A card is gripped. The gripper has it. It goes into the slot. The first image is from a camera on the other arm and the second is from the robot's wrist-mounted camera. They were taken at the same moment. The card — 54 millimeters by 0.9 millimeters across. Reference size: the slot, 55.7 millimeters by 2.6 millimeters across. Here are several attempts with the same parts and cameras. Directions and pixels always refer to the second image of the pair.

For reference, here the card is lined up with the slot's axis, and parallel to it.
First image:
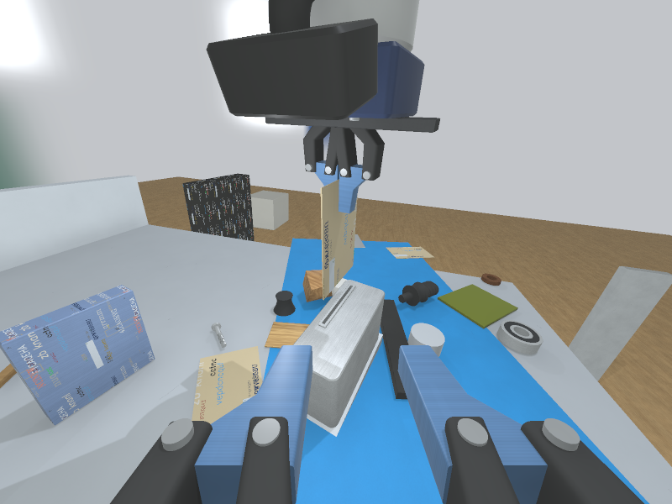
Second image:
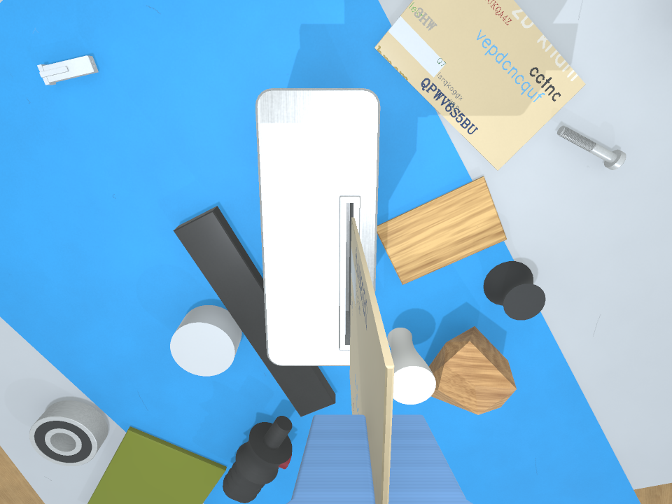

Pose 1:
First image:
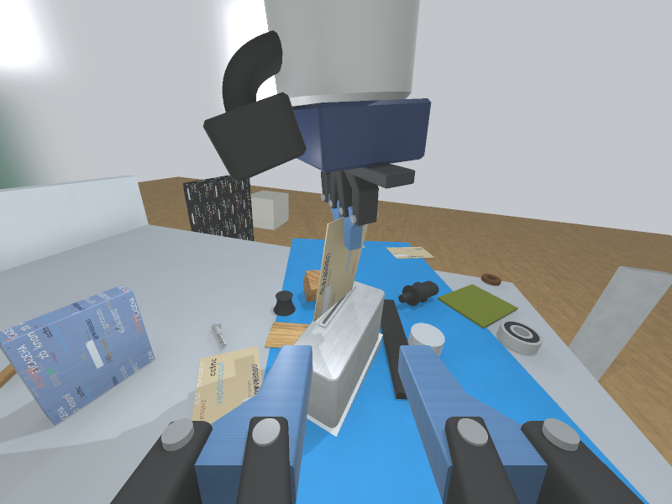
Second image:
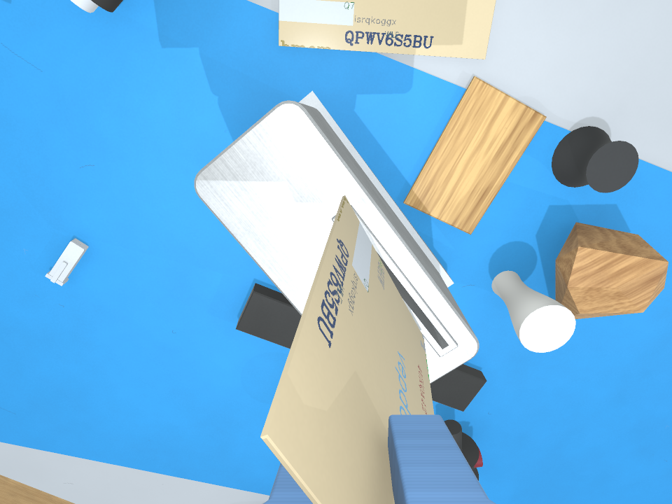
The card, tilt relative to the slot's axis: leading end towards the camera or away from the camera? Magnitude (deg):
5 deg towards
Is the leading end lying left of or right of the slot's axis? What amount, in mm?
3 mm left
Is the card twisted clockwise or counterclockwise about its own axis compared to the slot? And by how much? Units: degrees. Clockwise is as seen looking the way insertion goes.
9 deg clockwise
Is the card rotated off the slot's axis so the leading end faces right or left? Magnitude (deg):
6 deg right
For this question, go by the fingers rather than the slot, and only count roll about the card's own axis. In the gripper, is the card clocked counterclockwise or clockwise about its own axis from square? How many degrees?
29 deg counterclockwise
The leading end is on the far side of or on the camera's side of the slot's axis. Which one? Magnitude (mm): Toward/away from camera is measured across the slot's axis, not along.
8 mm to the camera's side
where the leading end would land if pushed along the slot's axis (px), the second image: [384, 266]
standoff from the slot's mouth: 4 mm

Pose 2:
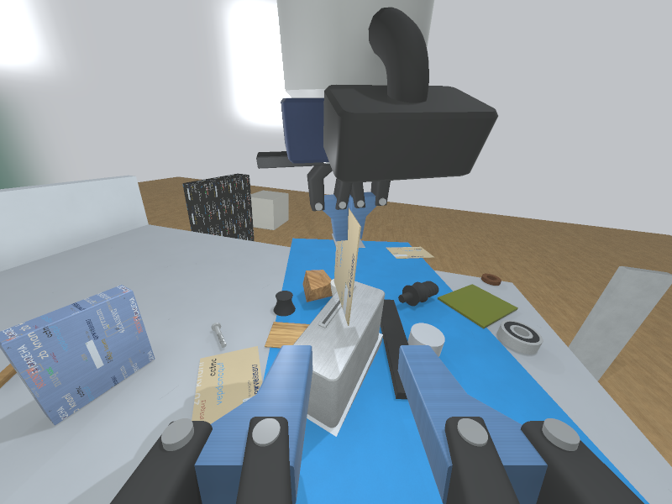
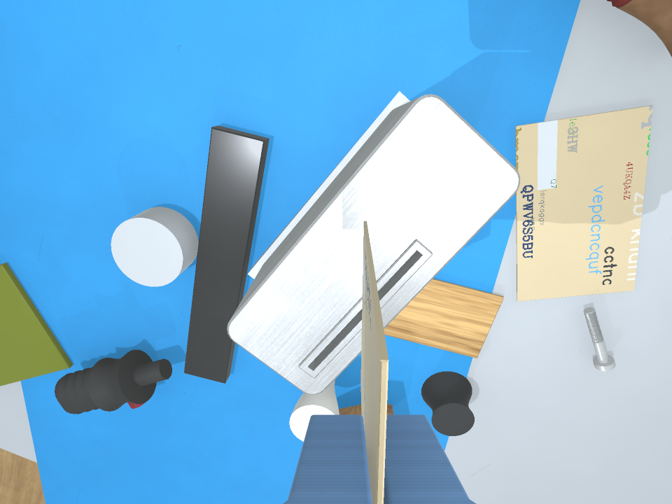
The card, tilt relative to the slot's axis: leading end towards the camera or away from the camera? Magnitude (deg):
2 deg away
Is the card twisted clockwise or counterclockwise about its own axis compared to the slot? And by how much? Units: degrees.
40 deg counterclockwise
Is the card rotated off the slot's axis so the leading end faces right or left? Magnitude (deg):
2 deg right
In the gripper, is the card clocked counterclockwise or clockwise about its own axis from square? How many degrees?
0 deg
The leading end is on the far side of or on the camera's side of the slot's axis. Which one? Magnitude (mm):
6 mm to the camera's side
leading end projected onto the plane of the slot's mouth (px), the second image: [362, 297]
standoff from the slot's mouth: 7 mm

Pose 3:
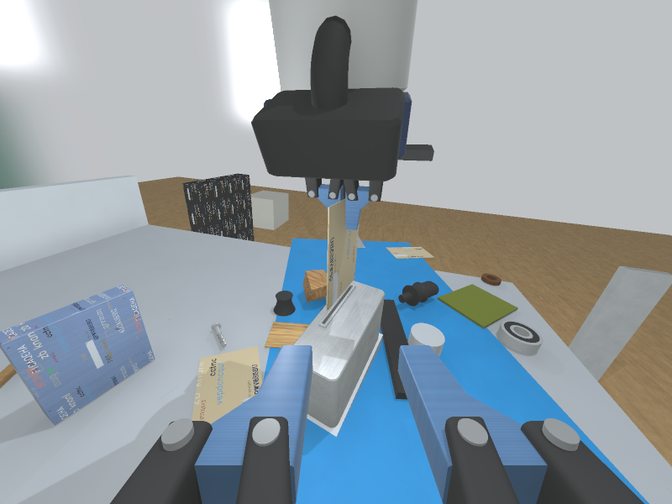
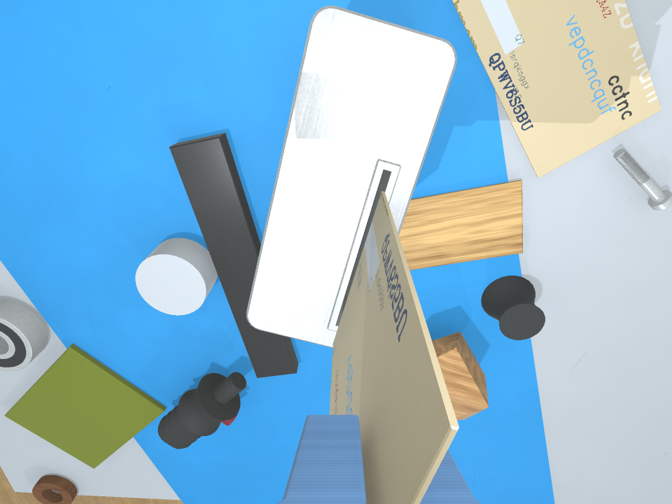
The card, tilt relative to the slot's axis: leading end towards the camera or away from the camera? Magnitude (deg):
4 deg towards
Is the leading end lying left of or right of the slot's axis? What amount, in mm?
2 mm left
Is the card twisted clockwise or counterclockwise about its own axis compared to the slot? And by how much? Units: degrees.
0 deg
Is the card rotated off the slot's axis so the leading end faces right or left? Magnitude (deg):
1 deg right
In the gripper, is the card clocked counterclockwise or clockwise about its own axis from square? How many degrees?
15 deg clockwise
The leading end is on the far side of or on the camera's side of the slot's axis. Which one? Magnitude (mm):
3 mm to the far side
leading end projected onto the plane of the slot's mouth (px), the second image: [356, 263]
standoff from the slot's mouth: 8 mm

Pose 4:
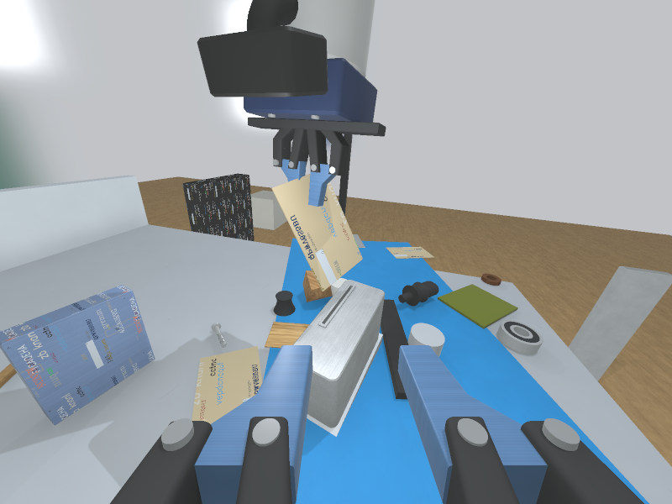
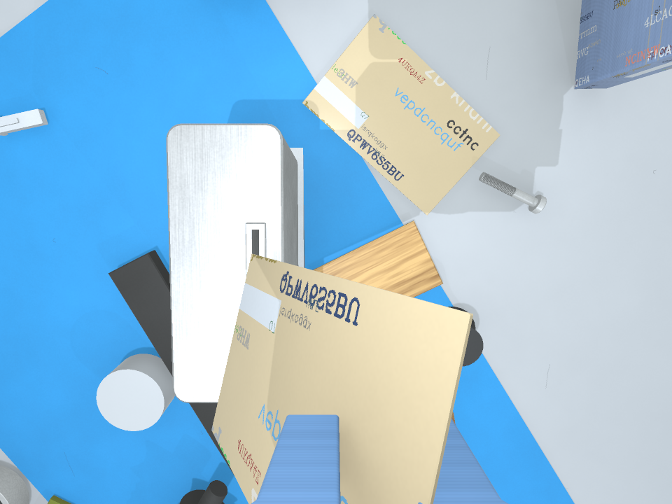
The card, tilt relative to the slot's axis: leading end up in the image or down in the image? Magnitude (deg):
2 deg up
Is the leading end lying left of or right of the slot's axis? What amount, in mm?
2 mm left
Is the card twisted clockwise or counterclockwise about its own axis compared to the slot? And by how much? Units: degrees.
14 deg clockwise
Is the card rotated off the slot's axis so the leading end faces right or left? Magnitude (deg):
29 deg left
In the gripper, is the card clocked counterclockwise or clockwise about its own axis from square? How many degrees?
14 deg clockwise
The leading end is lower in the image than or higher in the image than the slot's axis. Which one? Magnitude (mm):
6 mm lower
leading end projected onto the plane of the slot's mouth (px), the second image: [251, 319]
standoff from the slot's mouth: 29 mm
